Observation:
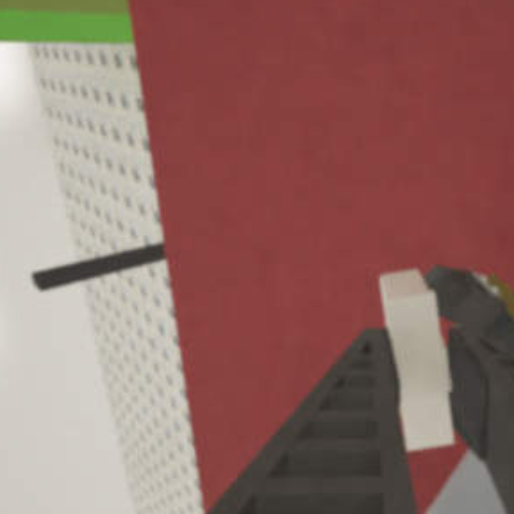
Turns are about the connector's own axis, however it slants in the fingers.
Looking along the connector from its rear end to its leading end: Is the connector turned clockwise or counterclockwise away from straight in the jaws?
Counterclockwise
